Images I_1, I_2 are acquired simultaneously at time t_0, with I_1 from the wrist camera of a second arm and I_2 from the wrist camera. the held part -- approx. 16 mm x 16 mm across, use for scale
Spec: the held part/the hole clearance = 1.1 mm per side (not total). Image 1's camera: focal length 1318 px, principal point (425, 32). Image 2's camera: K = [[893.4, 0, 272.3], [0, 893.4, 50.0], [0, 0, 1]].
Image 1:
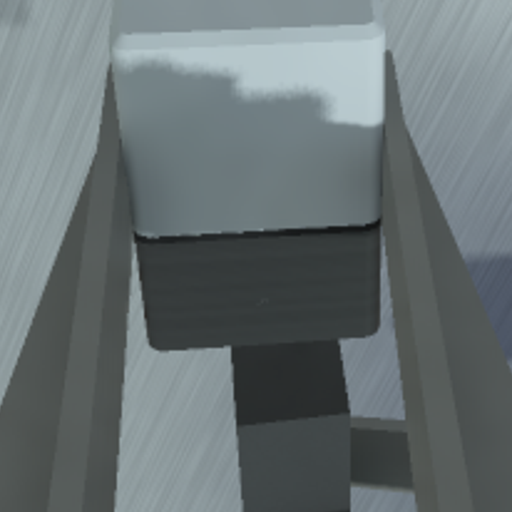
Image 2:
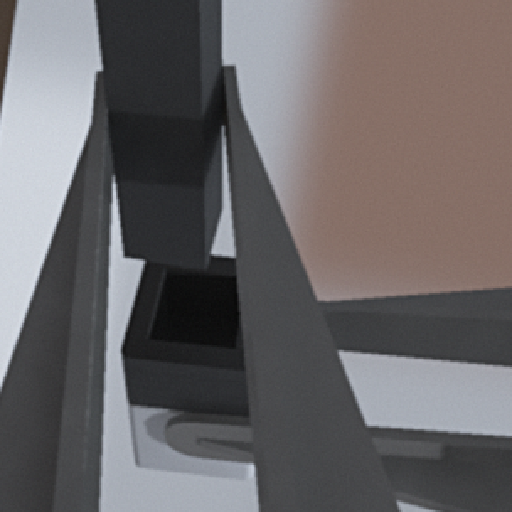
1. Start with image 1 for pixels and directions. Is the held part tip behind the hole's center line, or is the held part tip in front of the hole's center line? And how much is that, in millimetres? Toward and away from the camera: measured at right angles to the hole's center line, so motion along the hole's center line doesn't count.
3.7 mm behind
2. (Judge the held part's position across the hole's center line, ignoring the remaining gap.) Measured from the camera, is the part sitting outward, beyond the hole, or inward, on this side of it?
Outward
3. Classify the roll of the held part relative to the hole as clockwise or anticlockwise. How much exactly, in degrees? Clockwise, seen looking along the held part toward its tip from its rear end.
3 degrees clockwise
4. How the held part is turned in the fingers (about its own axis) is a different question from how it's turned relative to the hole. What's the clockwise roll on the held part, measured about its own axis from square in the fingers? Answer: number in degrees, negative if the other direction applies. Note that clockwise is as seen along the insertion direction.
+15
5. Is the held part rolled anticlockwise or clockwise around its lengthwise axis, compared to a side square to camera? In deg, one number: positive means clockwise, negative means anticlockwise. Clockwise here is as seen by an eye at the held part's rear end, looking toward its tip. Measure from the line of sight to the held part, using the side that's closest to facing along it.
+3
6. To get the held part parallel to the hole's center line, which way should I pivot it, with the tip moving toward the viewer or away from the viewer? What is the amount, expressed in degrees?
0 degrees
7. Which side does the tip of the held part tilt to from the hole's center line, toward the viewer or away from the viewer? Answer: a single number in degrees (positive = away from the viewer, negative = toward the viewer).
0
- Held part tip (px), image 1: (288, 375)
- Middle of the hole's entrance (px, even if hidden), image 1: (262, 261)
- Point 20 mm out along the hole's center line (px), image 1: (268, 364)
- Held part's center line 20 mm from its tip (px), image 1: (292, 462)
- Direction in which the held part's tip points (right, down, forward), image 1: [0.03, -0.82, -0.57]
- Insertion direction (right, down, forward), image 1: [0.03, -0.82, -0.57]
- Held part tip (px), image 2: (174, 231)
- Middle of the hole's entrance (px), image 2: (199, 306)
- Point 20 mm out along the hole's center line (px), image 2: (196, 245)
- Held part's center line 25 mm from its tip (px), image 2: (169, 137)
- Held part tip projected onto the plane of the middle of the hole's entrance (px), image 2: (179, 315)
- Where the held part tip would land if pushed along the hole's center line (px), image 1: (283, 239)
